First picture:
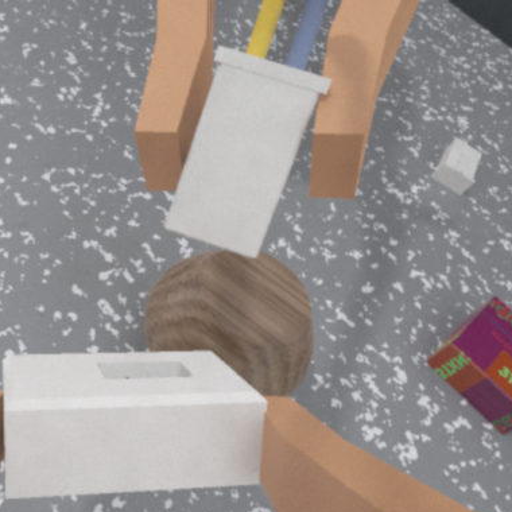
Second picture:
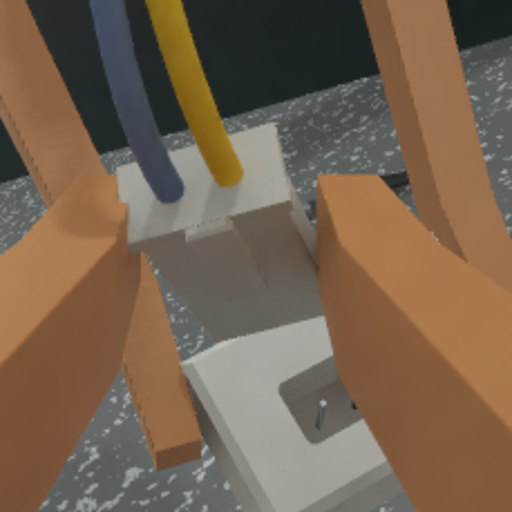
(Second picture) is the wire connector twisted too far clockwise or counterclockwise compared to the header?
clockwise

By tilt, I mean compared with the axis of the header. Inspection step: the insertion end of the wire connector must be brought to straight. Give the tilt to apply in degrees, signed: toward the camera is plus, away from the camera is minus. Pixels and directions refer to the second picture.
4°

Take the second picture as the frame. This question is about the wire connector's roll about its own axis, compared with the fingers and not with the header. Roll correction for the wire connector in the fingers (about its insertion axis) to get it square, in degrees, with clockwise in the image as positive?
9°

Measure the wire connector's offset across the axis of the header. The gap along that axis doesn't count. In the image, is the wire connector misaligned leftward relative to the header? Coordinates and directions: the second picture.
Yes

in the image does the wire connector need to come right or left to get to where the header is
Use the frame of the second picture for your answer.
right

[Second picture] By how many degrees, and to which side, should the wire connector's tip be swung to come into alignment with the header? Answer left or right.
15 degrees, left

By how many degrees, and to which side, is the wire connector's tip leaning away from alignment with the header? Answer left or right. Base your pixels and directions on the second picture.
15 degrees, right

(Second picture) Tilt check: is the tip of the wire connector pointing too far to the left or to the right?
right
